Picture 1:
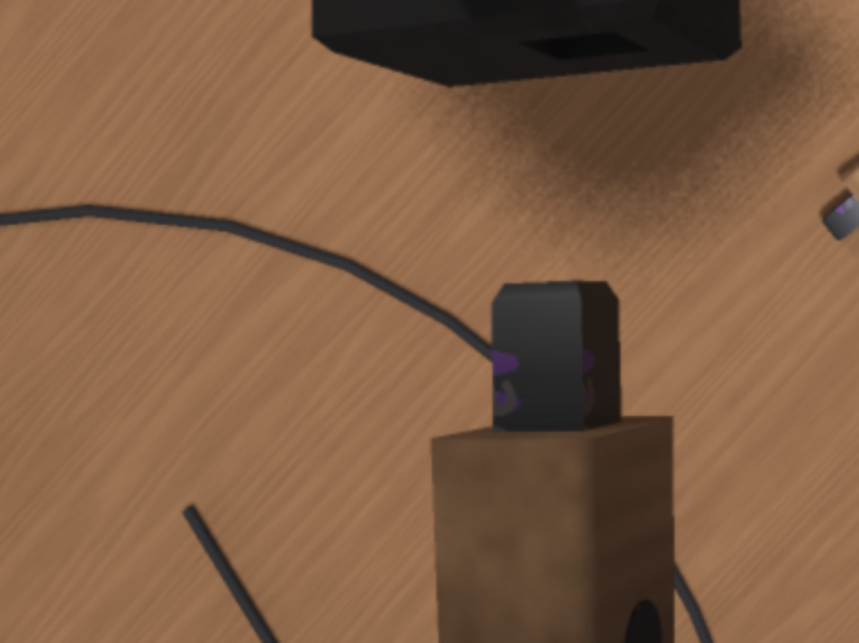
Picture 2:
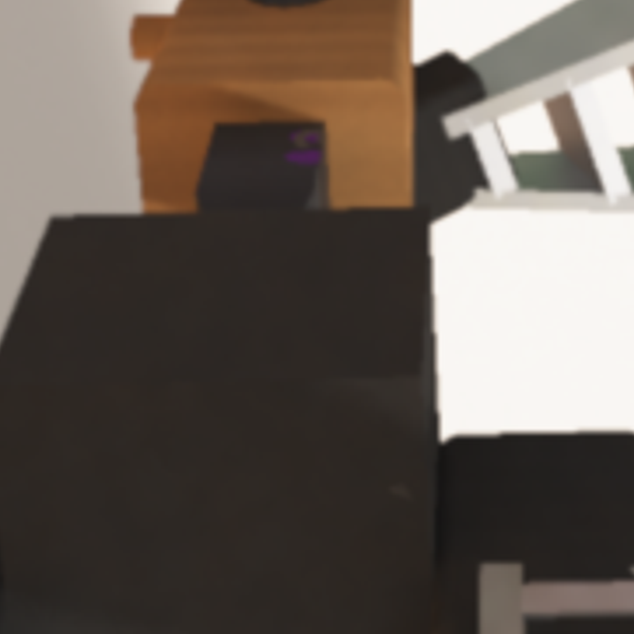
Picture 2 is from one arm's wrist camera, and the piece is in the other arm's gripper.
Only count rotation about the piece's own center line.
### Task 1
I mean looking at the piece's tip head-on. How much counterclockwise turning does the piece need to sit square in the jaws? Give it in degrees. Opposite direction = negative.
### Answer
+17.1
